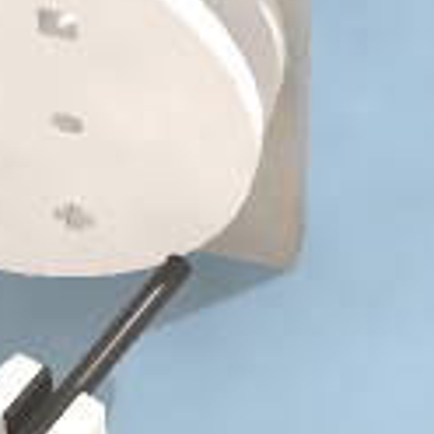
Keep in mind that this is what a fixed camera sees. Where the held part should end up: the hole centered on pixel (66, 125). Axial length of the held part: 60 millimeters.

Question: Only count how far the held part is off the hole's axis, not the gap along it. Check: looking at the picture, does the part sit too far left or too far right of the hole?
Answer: Too far right
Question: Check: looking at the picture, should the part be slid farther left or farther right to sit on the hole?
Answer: Farther left
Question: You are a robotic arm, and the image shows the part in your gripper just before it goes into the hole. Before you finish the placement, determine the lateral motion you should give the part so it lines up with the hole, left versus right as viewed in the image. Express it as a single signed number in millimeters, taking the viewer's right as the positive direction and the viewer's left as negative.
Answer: -33.5 mm
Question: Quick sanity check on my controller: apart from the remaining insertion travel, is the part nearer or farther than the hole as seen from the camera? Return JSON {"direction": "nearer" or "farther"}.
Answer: {"direction": "farther"}
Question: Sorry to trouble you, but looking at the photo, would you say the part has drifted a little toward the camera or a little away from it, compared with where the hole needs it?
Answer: away
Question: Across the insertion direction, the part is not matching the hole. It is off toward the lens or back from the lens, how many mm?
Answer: Back from the lens, 26.3 mm.
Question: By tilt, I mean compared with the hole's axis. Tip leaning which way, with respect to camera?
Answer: Toward the camera.
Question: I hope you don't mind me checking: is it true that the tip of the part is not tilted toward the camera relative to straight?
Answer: No
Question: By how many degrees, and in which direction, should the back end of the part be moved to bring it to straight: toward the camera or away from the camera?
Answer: 5.2°, toward the camera
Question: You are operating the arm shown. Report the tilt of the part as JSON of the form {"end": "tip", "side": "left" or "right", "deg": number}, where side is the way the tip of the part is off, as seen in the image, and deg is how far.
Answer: {"end": "tip", "side": "right", "deg": 20.8}
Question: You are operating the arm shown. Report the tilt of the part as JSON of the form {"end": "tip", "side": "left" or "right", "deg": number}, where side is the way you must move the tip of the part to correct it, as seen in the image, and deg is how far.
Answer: {"end": "tip", "side": "left", "deg": 20.8}
